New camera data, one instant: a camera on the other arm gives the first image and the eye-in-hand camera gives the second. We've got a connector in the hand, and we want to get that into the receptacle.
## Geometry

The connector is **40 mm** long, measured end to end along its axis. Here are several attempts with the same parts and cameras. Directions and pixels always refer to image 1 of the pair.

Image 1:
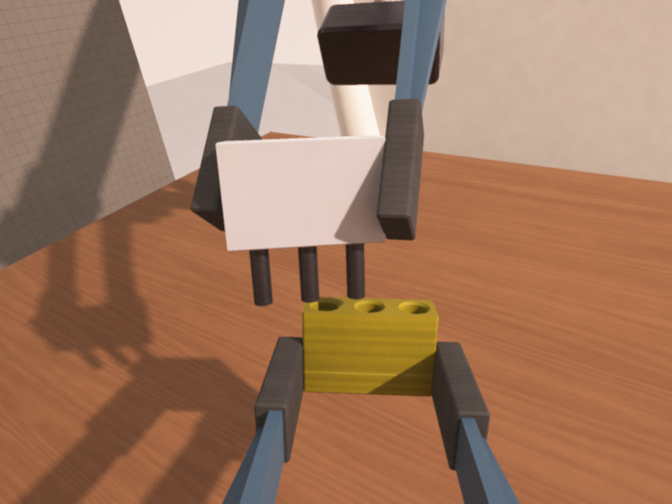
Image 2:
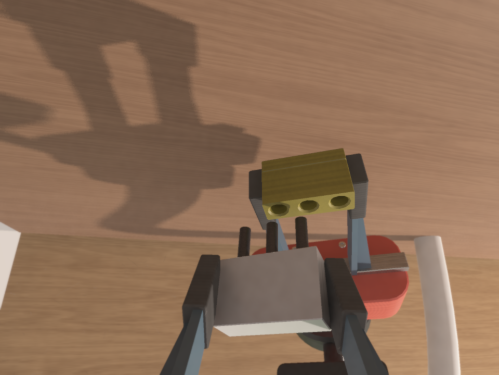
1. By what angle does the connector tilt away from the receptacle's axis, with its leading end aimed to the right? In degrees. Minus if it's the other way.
3

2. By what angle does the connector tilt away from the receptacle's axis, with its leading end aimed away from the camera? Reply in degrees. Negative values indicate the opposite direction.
0

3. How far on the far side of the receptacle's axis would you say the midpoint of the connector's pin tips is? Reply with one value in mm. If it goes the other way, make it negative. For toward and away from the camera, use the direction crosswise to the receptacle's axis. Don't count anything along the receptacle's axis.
-3.9

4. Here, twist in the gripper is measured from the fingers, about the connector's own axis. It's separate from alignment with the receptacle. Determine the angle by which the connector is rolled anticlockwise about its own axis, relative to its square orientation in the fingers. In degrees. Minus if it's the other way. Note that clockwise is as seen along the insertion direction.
22

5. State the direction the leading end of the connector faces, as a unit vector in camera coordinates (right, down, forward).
[0.04, 0.96, 0.28]

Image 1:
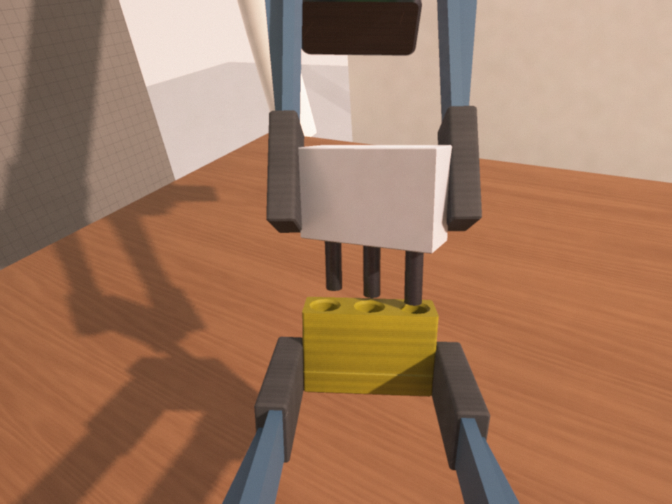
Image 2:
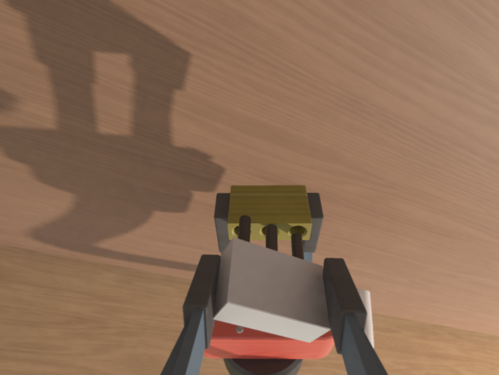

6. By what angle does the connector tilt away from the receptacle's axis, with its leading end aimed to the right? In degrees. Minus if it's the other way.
2

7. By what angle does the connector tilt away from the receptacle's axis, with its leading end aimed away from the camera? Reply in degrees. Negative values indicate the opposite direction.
0

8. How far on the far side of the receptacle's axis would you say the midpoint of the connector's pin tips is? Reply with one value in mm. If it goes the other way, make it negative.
4.5

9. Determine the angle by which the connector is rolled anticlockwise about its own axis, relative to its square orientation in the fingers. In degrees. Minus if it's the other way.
-26

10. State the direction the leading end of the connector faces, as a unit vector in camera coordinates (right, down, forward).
[0.02, 0.96, 0.28]
